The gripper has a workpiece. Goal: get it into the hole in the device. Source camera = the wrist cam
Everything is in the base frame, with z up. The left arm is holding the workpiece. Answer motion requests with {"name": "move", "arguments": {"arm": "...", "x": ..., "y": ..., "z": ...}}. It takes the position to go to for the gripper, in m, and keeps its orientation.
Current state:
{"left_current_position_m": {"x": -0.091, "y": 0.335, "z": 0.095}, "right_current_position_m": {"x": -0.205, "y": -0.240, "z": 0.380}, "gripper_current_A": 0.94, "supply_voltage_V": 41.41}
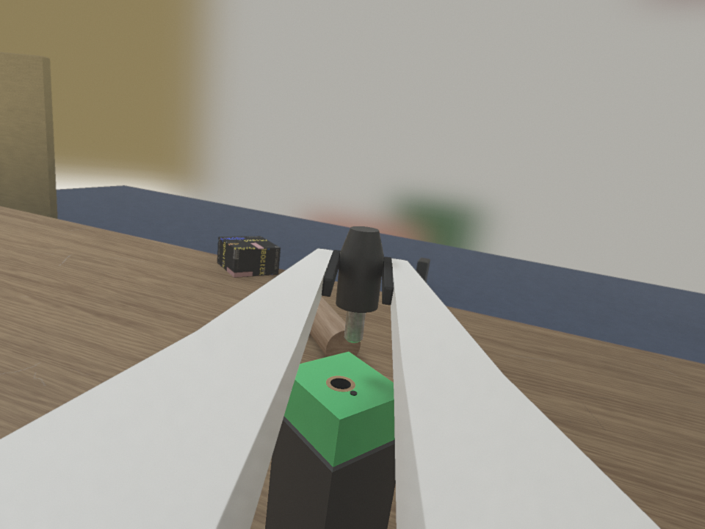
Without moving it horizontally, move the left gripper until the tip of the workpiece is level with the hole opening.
{"name": "move", "arguments": {"arm": "left", "x": -0.091, "y": 0.335, "z": 0.085}}
